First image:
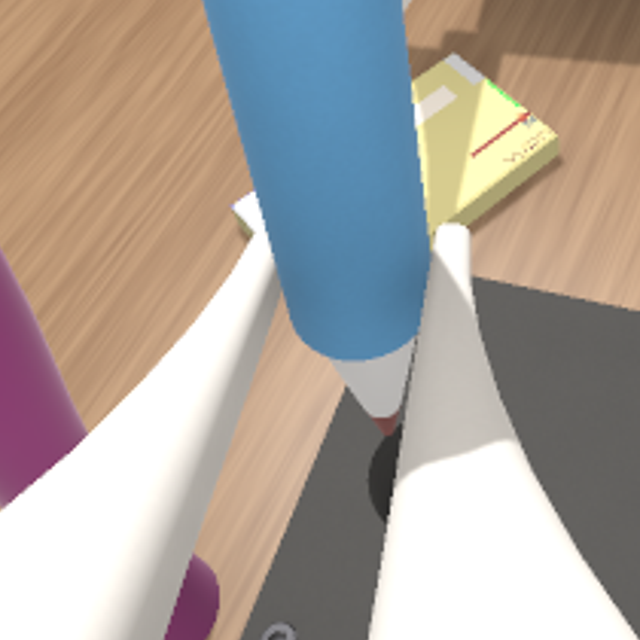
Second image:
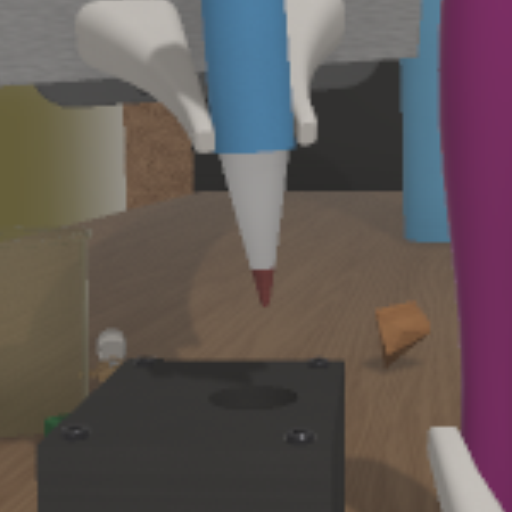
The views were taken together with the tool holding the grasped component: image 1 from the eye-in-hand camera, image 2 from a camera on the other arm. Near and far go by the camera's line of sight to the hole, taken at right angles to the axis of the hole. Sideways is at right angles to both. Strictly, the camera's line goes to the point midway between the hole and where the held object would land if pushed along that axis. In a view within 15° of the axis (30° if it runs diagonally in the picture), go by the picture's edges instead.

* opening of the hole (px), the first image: [431, 473]
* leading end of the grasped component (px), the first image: [388, 429]
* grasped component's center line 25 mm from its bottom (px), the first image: [368, 326]
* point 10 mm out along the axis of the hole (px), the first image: [422, 441]
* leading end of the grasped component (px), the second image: [265, 305]
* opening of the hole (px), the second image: [253, 397]
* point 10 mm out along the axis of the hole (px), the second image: [252, 348]
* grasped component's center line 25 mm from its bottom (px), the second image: [256, 182]
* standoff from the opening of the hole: 18.3 mm
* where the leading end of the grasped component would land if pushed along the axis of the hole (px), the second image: [267, 393]
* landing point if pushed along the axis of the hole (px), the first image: [407, 488]
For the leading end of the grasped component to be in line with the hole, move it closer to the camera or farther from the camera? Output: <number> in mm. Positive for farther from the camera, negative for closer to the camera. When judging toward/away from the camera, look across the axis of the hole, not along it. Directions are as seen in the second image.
-2.5
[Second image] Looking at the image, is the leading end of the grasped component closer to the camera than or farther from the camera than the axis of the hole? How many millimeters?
2.5 mm farther
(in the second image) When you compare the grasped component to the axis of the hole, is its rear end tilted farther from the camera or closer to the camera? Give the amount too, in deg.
2 deg closer
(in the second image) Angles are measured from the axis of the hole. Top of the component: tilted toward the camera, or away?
Toward
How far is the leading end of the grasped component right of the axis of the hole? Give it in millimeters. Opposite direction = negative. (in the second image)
2.8
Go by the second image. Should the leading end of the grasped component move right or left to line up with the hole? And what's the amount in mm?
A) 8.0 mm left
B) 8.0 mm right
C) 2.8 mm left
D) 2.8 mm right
C
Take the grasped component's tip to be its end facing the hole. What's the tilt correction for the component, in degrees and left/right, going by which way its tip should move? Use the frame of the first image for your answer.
4° right
